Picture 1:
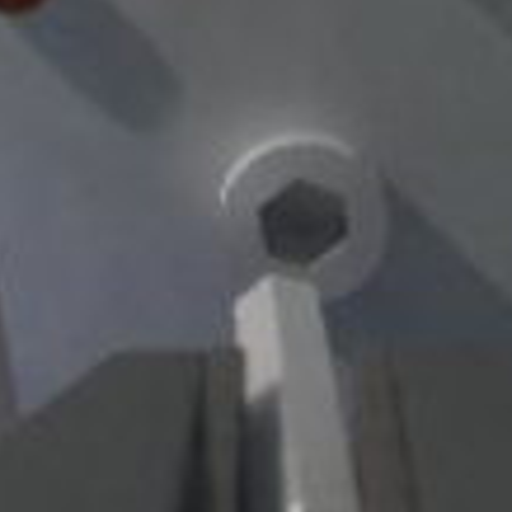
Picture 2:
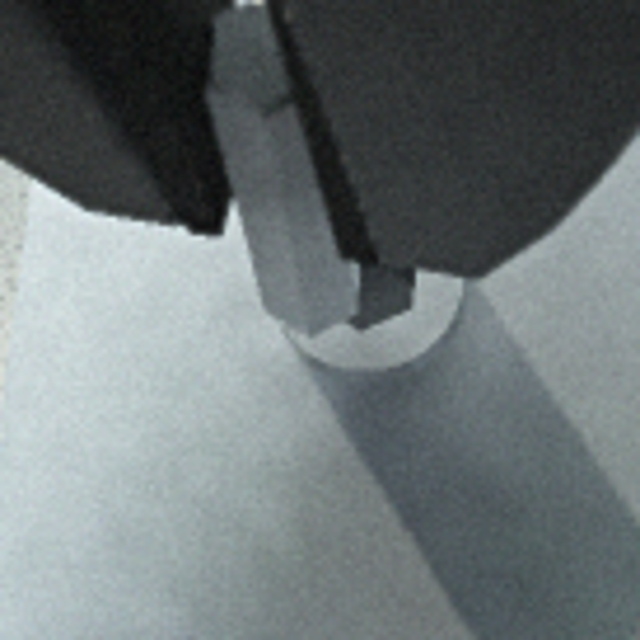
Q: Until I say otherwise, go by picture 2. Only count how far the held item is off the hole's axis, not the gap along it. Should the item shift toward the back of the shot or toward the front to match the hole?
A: Toward the back
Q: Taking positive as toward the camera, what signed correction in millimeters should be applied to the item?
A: -3 mm
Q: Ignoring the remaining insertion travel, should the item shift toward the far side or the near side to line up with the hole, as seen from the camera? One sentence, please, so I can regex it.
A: It should shift toward the far side.
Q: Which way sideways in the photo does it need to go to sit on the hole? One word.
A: right
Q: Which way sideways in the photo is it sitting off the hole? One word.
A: left
